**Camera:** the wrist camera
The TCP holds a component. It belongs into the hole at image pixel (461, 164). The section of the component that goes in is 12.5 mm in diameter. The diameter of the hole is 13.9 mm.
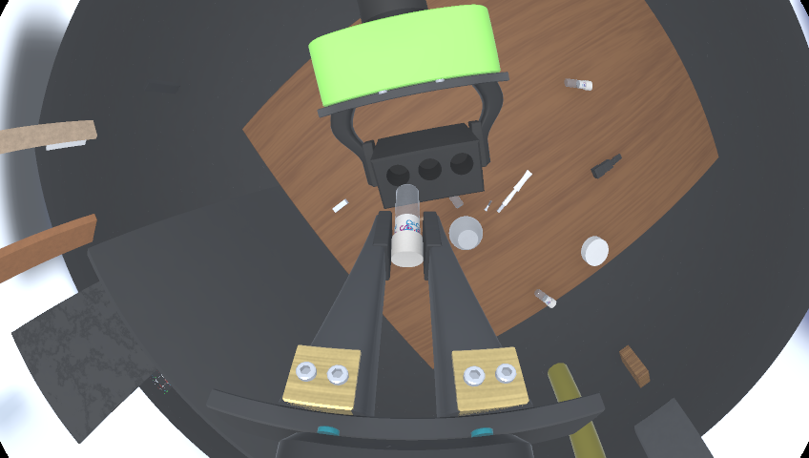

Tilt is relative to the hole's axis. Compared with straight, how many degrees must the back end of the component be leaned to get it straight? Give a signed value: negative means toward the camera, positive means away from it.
-20°
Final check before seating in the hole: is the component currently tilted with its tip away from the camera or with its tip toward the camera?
It is tilted with its tip 20° toward the camera.
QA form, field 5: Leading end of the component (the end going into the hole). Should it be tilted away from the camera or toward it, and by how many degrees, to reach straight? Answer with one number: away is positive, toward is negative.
20°
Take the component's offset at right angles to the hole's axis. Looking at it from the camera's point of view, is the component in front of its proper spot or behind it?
behind
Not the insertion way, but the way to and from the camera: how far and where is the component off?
3.5 mm too far from the camera
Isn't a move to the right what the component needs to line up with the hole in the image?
Yes
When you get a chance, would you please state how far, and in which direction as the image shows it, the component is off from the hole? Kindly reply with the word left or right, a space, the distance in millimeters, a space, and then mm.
left 33.6 mm
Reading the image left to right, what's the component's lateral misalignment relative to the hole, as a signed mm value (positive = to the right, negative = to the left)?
-33.6 mm
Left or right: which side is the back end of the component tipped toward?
Left
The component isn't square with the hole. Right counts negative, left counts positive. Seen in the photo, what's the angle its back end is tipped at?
5°
